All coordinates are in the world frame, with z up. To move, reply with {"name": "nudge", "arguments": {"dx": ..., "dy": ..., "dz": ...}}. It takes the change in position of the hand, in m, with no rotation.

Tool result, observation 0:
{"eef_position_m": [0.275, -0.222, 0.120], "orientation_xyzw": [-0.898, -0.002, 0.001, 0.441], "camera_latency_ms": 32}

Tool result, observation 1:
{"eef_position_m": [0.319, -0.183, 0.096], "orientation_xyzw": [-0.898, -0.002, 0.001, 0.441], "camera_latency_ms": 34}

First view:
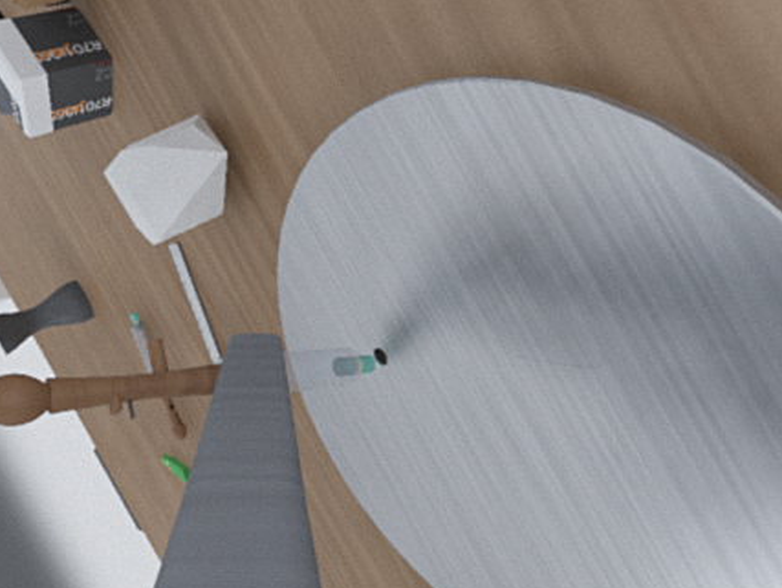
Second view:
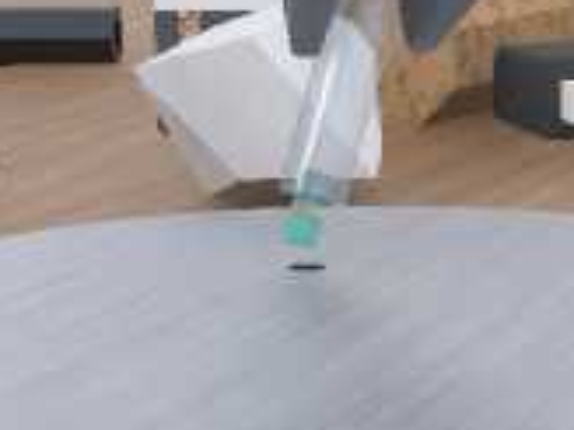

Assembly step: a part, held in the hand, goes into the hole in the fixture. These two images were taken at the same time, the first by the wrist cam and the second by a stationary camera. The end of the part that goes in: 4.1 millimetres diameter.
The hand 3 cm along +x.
{"name": "nudge", "arguments": {"dx": 0.030, "dy": 0.000, "dz": 0.000}}
